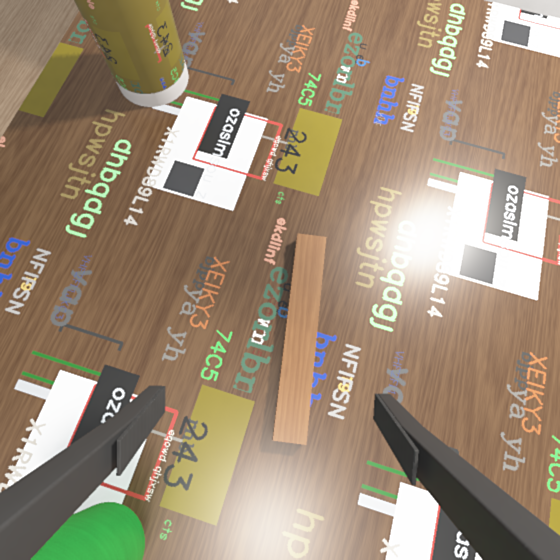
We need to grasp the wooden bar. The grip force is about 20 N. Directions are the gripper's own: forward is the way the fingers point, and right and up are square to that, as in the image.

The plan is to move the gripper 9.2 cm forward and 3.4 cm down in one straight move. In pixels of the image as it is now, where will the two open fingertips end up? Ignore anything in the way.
[211, 391] and [329, 395]

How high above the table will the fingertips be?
4.5 cm

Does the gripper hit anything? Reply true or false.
false

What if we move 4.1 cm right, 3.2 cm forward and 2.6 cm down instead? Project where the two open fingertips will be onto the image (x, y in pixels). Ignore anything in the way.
[281, 431] and [444, 437]

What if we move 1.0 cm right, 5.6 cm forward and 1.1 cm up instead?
[221, 331] and [364, 336]
